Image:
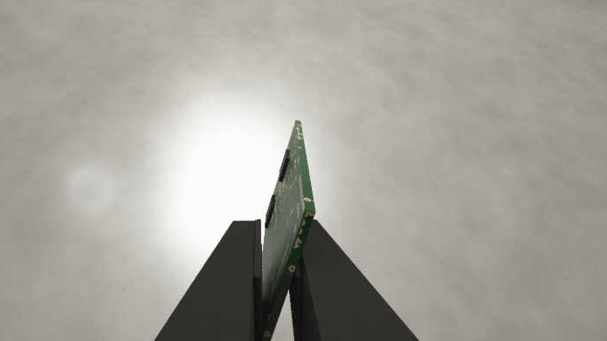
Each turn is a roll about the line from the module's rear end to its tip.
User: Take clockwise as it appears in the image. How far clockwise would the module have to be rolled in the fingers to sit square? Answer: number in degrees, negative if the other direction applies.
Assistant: -16
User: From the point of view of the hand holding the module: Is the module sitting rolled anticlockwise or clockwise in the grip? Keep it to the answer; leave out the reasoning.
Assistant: Clockwise
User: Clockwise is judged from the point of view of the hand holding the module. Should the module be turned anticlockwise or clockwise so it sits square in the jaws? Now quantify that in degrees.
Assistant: Anticlockwise, 16°
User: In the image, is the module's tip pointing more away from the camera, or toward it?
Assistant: Away
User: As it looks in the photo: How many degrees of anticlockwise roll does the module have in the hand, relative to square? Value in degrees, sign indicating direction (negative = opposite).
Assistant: -16
